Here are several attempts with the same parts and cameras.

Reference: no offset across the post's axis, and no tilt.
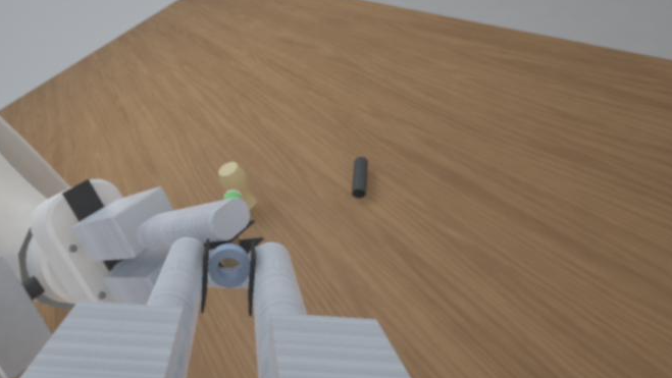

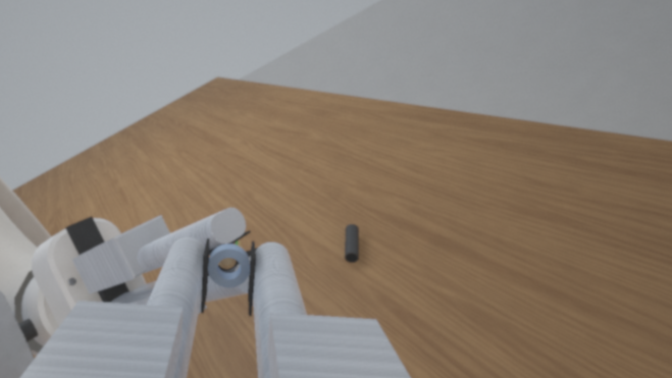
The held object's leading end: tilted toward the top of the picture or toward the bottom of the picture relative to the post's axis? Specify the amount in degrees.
Up, 13 degrees
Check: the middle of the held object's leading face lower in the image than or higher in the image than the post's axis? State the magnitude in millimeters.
Higher, 1 mm
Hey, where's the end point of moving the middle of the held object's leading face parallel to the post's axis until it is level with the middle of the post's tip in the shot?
[229, 257]

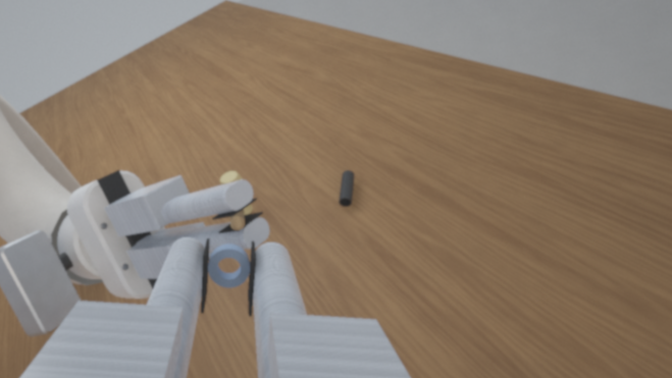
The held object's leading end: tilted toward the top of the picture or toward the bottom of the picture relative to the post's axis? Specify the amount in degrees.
Up, 3 degrees
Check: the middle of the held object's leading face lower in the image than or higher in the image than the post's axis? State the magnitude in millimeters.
Higher, 1 mm
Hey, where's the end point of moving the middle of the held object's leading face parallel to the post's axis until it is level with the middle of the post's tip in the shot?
[231, 222]

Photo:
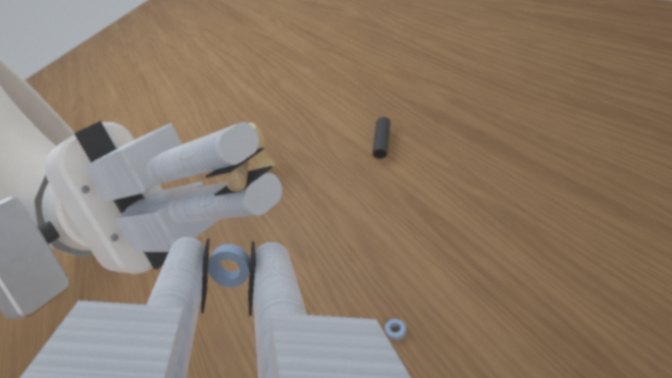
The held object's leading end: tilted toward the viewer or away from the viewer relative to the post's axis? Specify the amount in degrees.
Toward, 7 degrees
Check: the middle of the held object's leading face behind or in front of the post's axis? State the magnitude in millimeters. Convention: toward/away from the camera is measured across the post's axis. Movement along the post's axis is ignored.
Behind, 28 mm
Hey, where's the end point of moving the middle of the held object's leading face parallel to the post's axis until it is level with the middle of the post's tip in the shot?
[232, 252]

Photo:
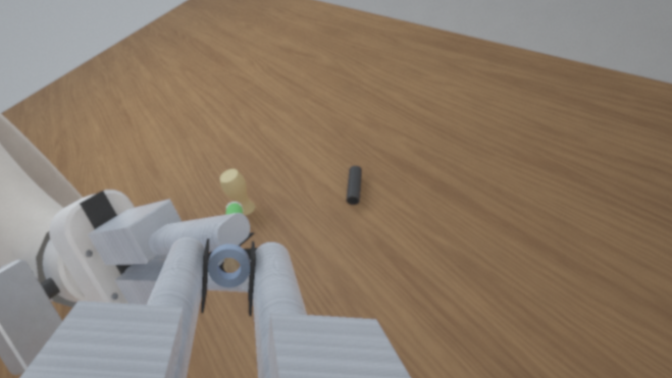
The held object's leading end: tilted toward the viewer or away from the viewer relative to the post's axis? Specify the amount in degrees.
0 degrees
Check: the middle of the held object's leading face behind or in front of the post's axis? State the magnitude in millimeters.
In front, 13 mm
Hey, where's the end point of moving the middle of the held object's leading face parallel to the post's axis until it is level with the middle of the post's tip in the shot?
[230, 239]

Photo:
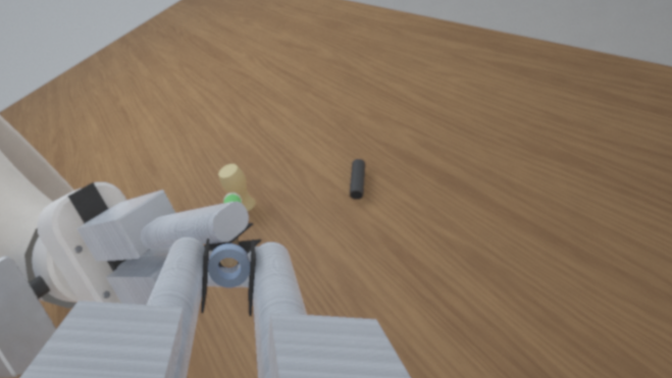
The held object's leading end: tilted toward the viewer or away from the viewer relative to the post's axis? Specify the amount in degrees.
0 degrees
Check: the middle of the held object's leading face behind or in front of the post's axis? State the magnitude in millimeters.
In front, 4 mm
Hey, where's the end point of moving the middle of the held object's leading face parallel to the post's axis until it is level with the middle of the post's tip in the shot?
[229, 251]

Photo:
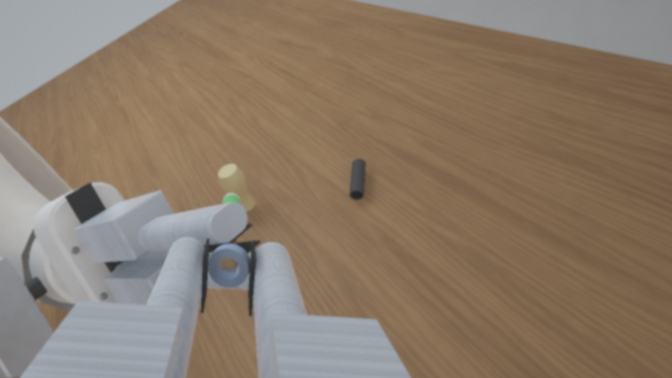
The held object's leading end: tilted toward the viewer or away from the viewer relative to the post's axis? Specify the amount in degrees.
0 degrees
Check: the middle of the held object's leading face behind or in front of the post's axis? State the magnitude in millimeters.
In front, 3 mm
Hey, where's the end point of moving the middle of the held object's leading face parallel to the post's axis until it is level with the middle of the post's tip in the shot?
[231, 255]
